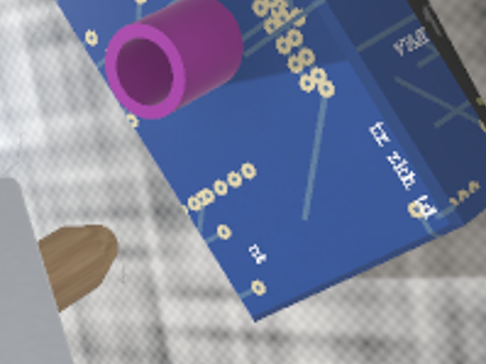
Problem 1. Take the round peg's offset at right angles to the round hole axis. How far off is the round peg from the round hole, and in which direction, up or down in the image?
11.7 mm down
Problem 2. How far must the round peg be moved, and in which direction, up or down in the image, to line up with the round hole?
11.7 mm up
